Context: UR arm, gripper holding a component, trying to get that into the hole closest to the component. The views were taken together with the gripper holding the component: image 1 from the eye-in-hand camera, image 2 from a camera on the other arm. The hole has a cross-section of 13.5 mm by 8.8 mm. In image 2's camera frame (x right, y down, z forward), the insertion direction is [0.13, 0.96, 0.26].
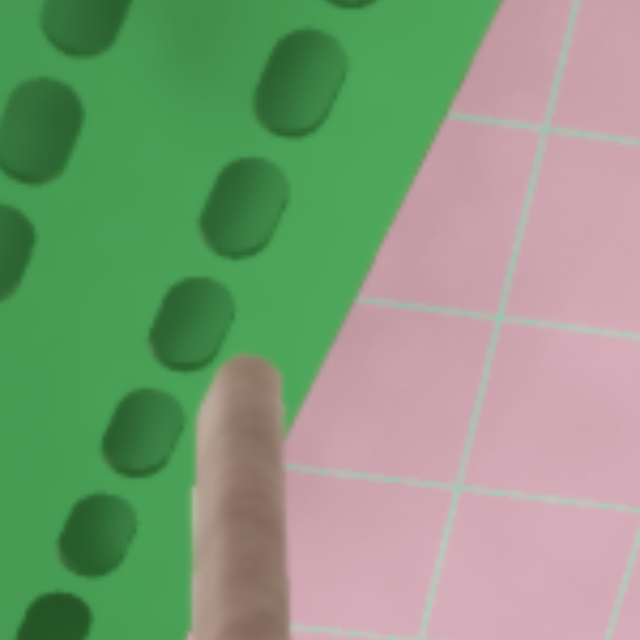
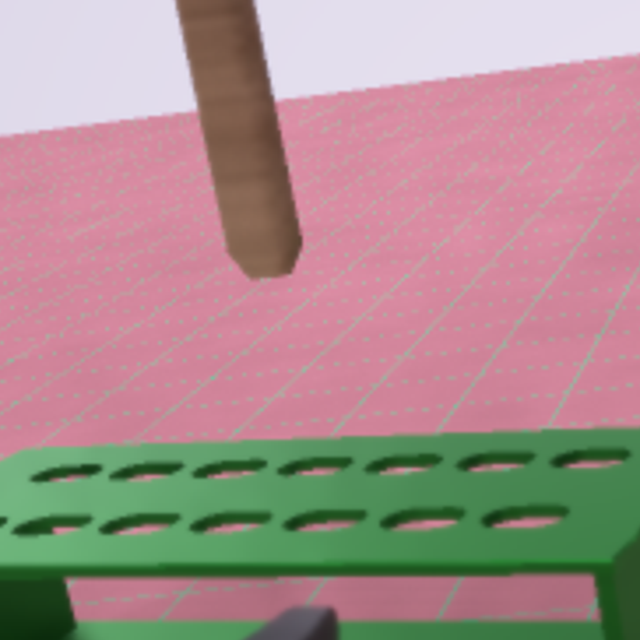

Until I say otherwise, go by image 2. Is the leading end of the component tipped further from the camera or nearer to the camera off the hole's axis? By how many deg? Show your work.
If it were straight, the component would be seen about 80° from end-on
It's seen about 80° from end-on
Its tail end leans 80 - 80 = 0°
=> 0°
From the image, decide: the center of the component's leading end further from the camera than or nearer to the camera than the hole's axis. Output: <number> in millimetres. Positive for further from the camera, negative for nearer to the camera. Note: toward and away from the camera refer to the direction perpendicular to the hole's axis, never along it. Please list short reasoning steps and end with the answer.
Image 2: leading end at [270, 275], hole at [324, 519]
Image 1: leading end at [239, 383], hole at [243, 208]
Let g be the gap along the axis, d the offset away from image 2's camera, and s the offset to the right in image 2
s ≈ -0.5 mm
In image 2 it looks 36.7 mm out along the axis: 0.95 g + 0.3 d = 36.7
In image 1 it looks -0.7 mm across the axis (right is positive): -0.98 d - 0.19 s = -0.7
Solving: g = 38.4 mm, d = 0.8 mm
=> 0.8
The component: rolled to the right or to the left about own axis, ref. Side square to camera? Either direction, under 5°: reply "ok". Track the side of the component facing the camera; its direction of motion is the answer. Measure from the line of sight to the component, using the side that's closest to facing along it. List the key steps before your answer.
Across its leading end, its midline runs from [250, 276] to [290, 273]
Square to the camera, that would run from [247, 279] to [294, 270]
So it's rolled about 34° to the left
=> left
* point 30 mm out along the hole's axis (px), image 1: [245, 337]
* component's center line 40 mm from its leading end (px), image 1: [240, 618]
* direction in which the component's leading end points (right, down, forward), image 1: [-0.04, -0.58, 0.82]
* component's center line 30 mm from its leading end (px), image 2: [229, 70]
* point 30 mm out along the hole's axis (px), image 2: [285, 329]
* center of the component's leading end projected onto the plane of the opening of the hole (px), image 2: [321, 519]
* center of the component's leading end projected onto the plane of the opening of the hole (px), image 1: [237, 213]
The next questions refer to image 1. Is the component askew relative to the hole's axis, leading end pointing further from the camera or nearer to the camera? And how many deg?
0°
